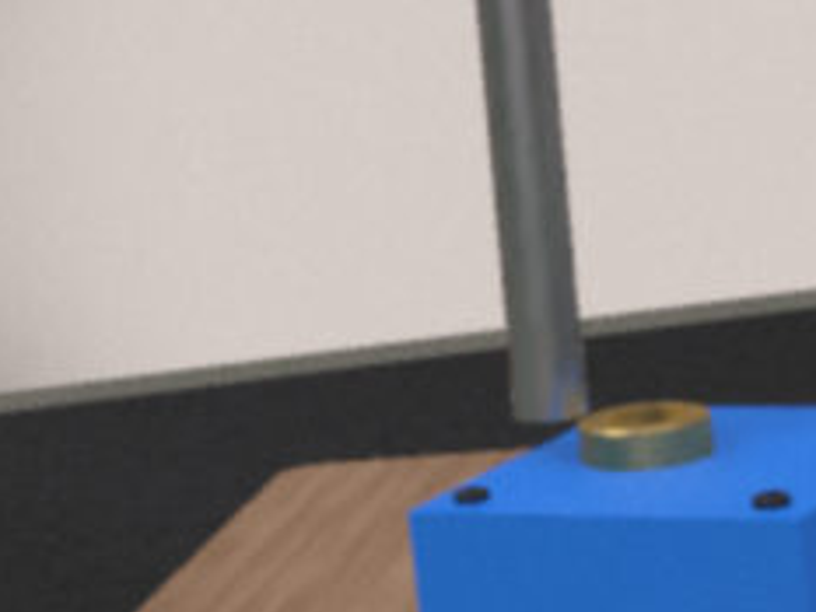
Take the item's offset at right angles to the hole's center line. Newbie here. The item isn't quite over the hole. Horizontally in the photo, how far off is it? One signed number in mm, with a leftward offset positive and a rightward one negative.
+11 mm

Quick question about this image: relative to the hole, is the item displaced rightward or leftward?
It's displaced leftward.

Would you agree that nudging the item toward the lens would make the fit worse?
No

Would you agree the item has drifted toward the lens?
No
